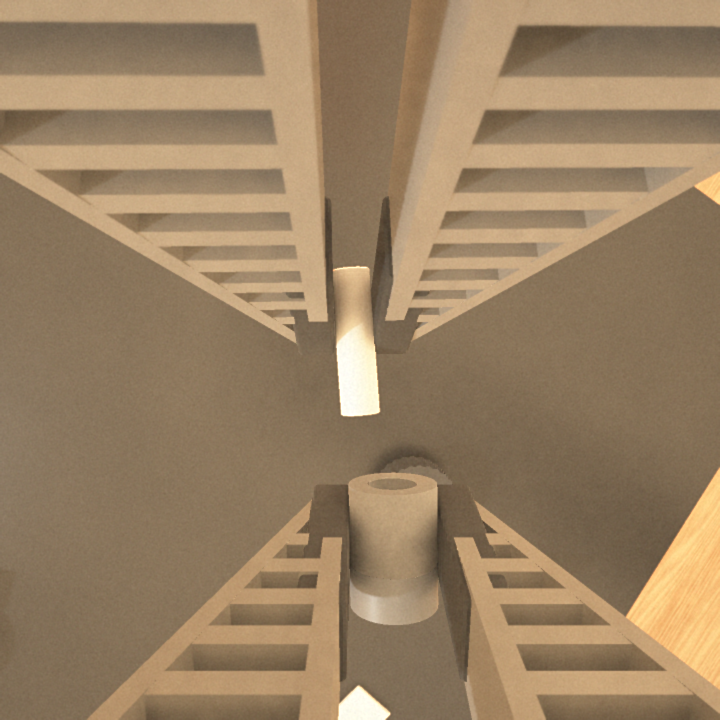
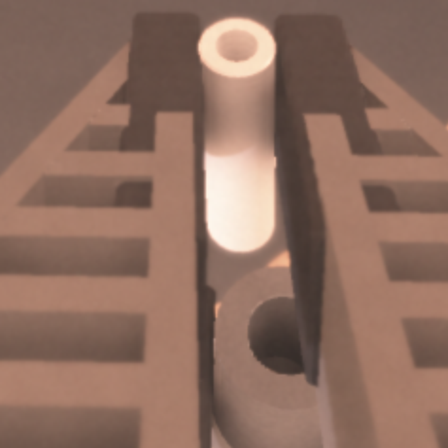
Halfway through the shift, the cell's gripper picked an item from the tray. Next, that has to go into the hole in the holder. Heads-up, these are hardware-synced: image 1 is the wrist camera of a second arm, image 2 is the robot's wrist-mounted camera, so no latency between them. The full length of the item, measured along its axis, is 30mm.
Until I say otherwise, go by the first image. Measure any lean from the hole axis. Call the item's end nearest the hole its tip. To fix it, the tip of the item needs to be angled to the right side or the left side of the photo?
It needs to be angled to the left side.

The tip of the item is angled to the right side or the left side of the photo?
It is angled to the right side.

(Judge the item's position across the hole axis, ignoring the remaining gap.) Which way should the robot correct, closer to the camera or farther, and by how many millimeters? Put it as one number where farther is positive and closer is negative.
-5.7 mm

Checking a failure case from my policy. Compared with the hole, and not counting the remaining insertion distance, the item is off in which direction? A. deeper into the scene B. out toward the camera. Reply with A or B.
A

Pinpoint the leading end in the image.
[360, 413]

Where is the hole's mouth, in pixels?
[392, 483]

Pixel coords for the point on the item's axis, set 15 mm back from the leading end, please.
[355, 340]

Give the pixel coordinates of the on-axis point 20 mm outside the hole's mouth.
[391, 381]

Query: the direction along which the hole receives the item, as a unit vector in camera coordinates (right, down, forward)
[0.01, 1.00, 0.03]

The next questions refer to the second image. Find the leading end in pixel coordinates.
[240, 221]

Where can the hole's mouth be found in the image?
[286, 333]

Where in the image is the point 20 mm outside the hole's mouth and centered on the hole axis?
[299, 236]

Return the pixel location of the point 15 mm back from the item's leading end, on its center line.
[238, 138]

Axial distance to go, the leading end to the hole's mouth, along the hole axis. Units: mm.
13.2 mm

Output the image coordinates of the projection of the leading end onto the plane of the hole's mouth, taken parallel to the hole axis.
[235, 283]

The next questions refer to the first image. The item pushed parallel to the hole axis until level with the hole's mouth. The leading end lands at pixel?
[361, 476]

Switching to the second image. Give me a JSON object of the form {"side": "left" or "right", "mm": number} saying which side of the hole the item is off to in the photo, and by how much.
{"side": "left", "mm": 6.8}

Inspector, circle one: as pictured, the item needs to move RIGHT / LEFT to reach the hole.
Right

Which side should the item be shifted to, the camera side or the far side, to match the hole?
The camera side, 5.2 mm.

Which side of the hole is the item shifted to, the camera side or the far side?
The far side, 5.2 mm.
